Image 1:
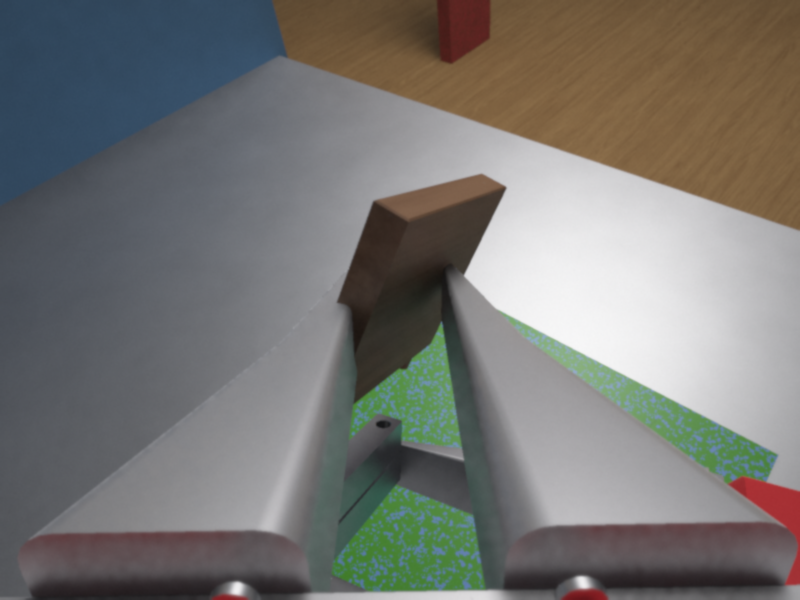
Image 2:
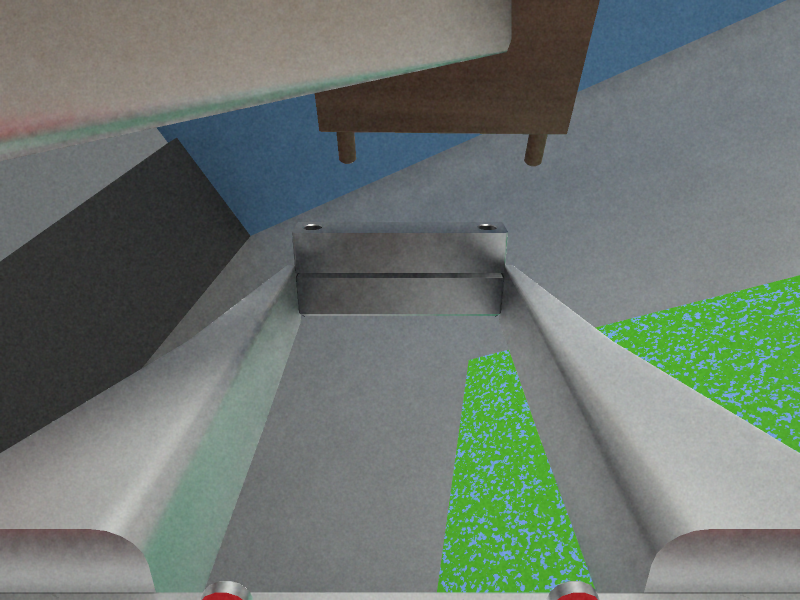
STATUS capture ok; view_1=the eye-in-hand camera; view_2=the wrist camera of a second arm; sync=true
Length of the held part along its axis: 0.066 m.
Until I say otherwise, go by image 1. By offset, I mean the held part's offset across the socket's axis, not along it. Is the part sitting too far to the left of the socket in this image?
No
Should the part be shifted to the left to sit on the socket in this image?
Yes
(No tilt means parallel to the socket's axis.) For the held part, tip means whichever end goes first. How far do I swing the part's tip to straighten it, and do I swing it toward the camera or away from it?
12°, toward the camera
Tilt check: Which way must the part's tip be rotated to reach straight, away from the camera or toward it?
The tip must be rotated 12° toward the camera.
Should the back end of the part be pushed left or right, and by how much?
Left, 18°
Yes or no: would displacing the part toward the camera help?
Yes
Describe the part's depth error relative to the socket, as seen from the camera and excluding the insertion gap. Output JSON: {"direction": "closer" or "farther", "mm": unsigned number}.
{"direction": "farther", "mm": 8.0}
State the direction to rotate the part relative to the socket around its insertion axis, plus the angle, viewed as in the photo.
counterclockwise, 2°
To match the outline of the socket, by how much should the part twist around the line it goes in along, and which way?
Anticlockwise, 2°.
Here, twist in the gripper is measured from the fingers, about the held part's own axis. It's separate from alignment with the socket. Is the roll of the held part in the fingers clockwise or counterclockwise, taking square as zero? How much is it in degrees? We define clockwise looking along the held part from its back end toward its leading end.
clockwise, 32 degrees
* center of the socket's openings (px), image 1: (344, 462)
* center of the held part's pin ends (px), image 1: (363, 396)
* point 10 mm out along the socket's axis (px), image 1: (343, 432)
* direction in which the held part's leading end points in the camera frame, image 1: [-0.35, 0.80, 0.49]
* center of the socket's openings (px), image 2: (400, 227)
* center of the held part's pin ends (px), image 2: (439, 161)
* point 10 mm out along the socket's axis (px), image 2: (400, 188)
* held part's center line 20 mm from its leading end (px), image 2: (444, 81)
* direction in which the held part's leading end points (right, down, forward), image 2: [0.00, 0.68, 0.73]
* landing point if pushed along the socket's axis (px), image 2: (437, 227)
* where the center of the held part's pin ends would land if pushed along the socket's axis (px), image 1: (363, 444)
